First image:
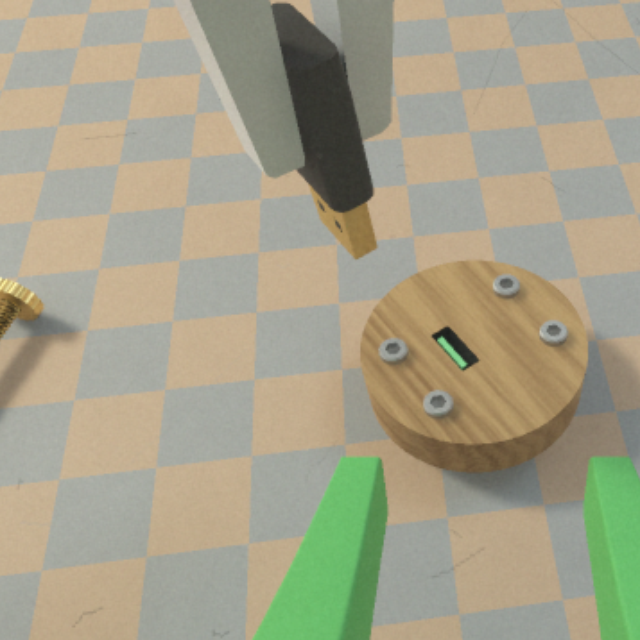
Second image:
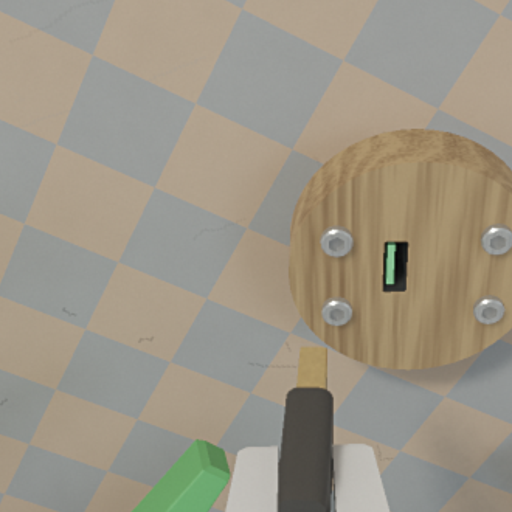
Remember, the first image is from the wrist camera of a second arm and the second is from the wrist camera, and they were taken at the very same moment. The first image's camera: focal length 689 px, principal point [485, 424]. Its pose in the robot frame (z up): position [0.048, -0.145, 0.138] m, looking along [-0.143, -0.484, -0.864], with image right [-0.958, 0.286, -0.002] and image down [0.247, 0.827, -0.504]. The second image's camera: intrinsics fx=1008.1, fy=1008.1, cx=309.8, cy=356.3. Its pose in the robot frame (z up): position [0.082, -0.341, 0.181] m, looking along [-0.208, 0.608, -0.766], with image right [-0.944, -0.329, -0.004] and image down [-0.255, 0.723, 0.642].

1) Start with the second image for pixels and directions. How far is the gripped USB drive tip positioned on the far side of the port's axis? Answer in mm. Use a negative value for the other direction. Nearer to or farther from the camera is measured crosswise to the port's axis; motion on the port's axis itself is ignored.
-6.7
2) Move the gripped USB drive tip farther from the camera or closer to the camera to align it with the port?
farther
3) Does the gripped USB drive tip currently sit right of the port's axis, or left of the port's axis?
left
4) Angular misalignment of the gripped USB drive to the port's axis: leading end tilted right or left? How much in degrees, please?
right, 3 degrees
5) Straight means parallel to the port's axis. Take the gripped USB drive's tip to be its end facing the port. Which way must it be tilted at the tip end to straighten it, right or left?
left
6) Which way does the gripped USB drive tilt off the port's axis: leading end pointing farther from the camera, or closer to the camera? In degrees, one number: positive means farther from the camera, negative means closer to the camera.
0
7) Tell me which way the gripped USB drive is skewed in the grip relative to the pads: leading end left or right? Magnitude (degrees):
right, 4 degrees
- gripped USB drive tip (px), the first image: [348, 234]
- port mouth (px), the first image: [455, 347]
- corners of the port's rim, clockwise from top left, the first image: [430, 335], [448, 325], [480, 360], [462, 371]
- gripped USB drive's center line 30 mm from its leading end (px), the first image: [301, 72]
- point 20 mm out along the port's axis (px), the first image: [451, 287]
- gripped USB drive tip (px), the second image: [314, 373]
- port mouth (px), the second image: [395, 267]
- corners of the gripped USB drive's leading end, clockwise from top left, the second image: [300, 345], [327, 346], [327, 399], [301, 399]
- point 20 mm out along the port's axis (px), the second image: [401, 328]
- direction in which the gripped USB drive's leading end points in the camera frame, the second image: [0.05, -0.64, 0.76]
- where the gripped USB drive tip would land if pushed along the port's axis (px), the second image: [314, 243]
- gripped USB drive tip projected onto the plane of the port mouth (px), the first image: [379, 366]
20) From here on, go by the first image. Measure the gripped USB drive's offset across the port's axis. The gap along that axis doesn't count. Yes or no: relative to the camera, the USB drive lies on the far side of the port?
No
